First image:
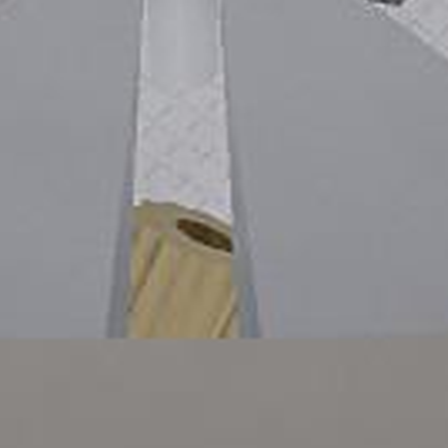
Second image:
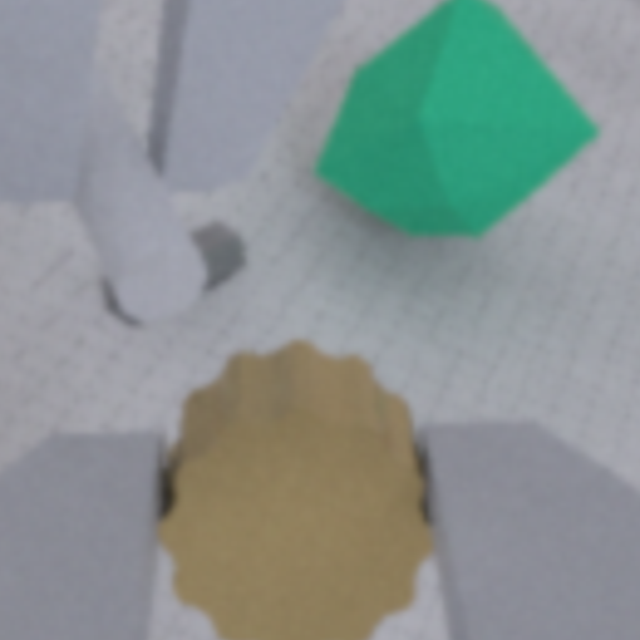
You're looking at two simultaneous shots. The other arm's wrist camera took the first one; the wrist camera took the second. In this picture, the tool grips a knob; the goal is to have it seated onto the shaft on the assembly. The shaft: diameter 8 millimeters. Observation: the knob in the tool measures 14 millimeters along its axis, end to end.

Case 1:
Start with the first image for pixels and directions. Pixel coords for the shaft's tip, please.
(184, 69)
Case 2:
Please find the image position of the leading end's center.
(206, 235)
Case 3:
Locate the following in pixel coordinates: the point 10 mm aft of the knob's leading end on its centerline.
(174, 303)
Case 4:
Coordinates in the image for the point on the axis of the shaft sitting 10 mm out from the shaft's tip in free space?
(186, 136)
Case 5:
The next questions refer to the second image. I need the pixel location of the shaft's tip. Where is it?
(162, 285)
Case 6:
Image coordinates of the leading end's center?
(294, 459)
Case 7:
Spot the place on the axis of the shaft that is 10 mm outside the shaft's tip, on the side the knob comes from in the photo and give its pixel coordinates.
(201, 366)
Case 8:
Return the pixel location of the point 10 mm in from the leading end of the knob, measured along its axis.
(296, 512)
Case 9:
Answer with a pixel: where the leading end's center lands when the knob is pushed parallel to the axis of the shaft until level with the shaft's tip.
(191, 257)
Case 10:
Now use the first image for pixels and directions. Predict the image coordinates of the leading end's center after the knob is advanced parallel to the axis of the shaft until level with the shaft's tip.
(203, 83)
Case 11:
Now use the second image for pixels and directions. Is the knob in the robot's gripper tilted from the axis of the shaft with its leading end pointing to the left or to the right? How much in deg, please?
right, 10°
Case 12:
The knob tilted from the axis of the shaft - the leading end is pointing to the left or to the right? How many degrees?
right, 10°
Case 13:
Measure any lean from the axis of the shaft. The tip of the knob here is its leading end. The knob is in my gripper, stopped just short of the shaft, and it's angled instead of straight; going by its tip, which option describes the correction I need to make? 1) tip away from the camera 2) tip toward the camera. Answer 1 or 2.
2
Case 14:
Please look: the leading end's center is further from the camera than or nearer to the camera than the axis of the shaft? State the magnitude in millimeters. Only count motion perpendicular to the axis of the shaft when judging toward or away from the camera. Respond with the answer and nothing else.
nearer, 1.5 mm
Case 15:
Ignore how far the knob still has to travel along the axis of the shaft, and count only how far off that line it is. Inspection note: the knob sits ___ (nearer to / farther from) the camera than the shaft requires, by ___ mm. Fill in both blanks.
Nearer to, 1.5 mm
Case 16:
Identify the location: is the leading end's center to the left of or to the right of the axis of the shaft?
right
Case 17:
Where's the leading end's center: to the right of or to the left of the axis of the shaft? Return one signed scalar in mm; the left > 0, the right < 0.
-3.3
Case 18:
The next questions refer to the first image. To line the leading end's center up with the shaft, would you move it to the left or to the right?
left
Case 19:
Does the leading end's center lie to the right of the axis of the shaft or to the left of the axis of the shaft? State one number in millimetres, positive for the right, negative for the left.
2.1
